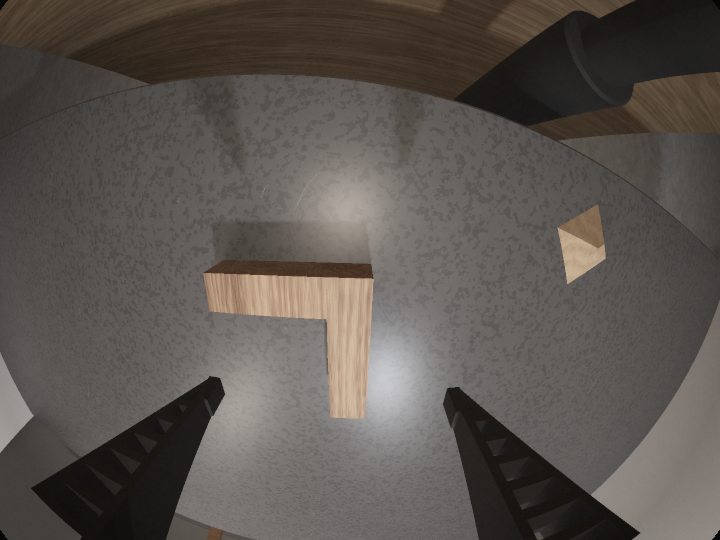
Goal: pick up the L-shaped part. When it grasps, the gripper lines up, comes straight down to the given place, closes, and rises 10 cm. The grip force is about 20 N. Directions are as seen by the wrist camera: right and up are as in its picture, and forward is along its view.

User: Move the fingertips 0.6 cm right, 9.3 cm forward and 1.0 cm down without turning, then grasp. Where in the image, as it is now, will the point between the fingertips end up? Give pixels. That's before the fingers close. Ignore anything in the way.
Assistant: [351, 353]

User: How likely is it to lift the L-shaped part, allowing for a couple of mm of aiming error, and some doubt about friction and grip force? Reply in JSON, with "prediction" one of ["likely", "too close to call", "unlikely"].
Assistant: {"prediction": "likely"}
